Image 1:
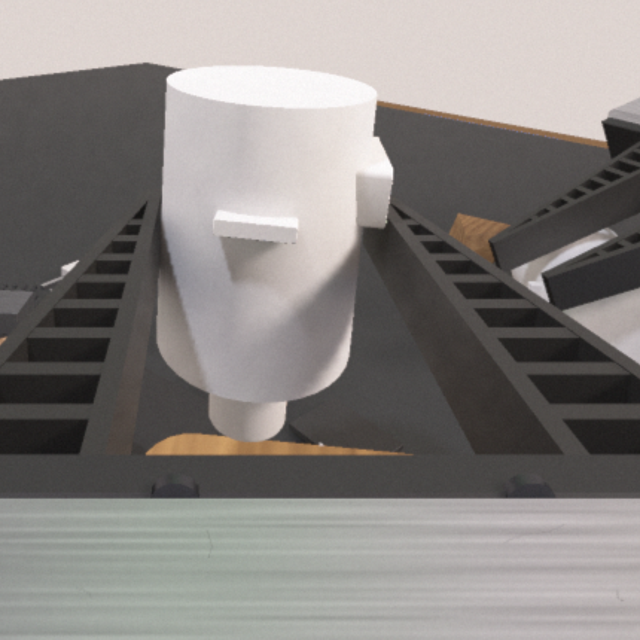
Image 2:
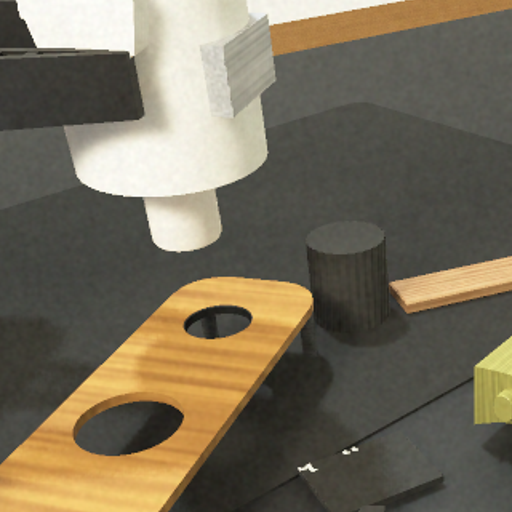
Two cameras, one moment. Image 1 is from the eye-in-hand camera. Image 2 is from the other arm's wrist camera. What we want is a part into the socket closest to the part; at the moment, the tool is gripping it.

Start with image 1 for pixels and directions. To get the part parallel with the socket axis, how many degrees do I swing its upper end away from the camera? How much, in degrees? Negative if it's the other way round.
0
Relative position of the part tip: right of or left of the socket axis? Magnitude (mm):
right, 2.7 mm
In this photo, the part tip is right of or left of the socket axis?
right
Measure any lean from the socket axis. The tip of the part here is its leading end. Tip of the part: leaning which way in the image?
Left
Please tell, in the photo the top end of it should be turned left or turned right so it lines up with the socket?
left
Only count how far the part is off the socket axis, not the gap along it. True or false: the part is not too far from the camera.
True
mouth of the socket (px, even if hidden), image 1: (234, 501)
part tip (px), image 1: (246, 416)
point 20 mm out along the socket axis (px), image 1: (235, 437)
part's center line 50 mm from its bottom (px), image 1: (259, 232)
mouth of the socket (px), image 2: (218, 321)
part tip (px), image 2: (187, 235)
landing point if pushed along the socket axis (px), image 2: (203, 325)
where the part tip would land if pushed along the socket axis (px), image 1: (245, 512)
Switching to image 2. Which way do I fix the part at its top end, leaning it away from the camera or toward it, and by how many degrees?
Away from the camera, 3°
